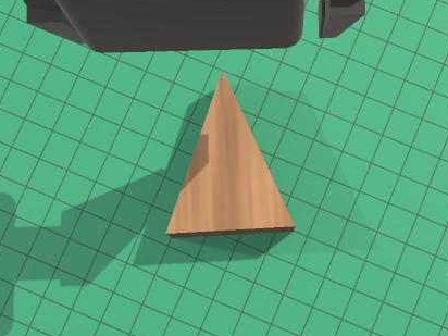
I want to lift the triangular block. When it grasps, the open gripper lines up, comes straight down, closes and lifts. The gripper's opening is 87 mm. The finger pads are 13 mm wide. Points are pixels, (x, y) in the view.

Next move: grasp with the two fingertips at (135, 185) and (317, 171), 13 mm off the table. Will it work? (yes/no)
yes
